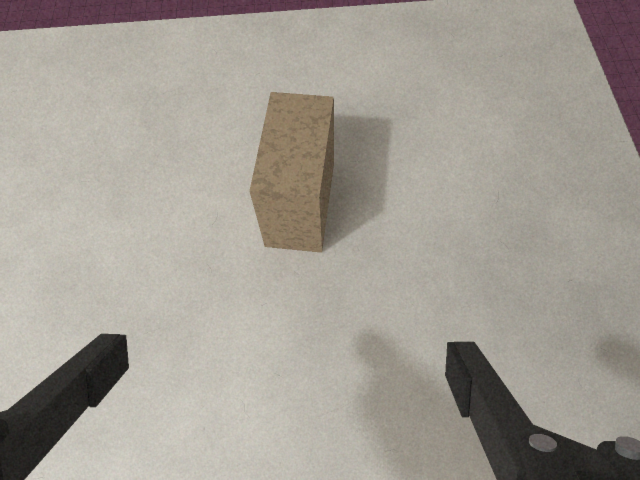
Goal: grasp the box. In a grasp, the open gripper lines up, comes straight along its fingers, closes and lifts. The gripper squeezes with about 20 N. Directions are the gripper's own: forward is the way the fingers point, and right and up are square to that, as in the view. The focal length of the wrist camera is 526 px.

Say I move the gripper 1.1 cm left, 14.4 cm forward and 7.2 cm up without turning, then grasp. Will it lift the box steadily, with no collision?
No.
